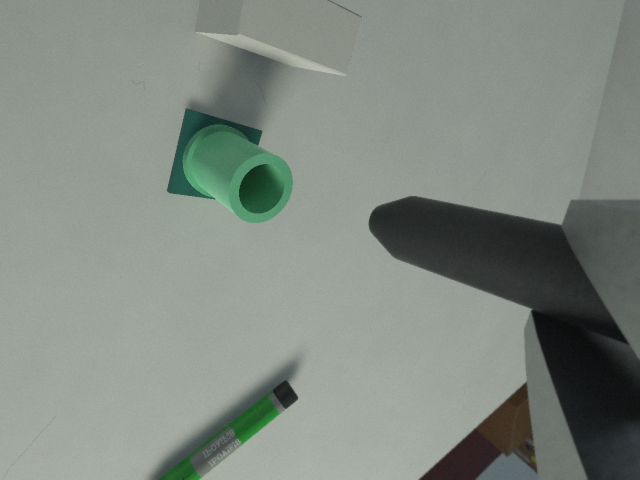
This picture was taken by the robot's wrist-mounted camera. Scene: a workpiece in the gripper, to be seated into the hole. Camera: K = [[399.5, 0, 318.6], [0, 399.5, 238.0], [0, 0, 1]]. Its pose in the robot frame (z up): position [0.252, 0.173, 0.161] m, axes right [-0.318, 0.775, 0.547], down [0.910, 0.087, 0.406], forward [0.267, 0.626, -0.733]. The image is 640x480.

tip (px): (380, 220)
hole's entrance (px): (262, 189)
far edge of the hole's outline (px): (280, 199)
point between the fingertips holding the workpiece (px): (574, 268)
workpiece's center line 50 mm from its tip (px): (556, 270)
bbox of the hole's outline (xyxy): [239, 164, 284, 213]
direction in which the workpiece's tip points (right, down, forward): [-0.60, -0.24, 0.77]
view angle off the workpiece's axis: 47.2°
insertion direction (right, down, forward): [-0.60, -0.41, 0.68]
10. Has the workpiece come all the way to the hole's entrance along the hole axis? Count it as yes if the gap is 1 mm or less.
no
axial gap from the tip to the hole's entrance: 46 mm
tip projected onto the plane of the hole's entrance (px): (294, 174)
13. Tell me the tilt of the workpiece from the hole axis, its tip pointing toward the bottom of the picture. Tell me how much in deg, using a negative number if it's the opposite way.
+8.8
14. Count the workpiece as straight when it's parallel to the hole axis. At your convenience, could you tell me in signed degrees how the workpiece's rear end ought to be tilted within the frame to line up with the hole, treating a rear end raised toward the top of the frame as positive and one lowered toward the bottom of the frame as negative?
-8.8°
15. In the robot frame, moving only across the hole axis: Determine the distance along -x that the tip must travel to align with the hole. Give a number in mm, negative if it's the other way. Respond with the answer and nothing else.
-8
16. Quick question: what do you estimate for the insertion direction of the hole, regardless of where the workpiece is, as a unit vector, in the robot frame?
[0.00, -0.08, -1.00]
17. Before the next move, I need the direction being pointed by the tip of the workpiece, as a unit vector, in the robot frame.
[0.18, 0.00, -0.98]
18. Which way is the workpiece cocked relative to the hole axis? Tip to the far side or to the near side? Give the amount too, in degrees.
far side, 7.0°
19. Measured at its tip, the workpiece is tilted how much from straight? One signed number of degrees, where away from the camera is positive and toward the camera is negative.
+7.0°
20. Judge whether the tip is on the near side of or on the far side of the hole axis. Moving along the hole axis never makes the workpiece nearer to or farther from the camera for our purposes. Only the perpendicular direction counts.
far side
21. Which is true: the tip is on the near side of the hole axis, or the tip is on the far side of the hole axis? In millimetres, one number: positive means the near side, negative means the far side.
-9
